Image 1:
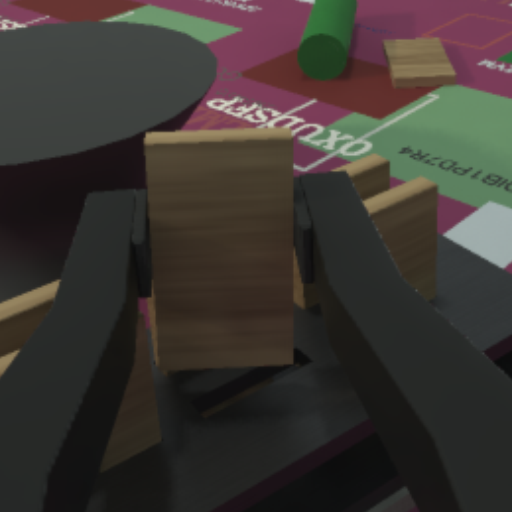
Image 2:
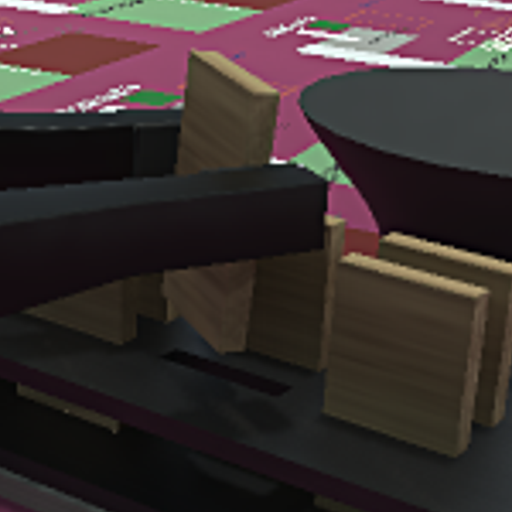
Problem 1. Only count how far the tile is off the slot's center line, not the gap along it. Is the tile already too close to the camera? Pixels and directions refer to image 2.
No
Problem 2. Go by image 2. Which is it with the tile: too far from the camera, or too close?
Too far from the camera, 3 mm.
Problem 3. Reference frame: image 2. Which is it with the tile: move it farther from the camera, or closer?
Move it closer to the camera, 3 mm.
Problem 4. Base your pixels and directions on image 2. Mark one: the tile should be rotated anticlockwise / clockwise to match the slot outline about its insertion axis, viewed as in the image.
anticlockwise
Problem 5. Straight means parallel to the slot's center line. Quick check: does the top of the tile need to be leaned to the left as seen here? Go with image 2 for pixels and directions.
Yes.
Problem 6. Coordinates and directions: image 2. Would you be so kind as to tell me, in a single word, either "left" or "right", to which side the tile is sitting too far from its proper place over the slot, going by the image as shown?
left
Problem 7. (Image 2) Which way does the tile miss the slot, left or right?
left
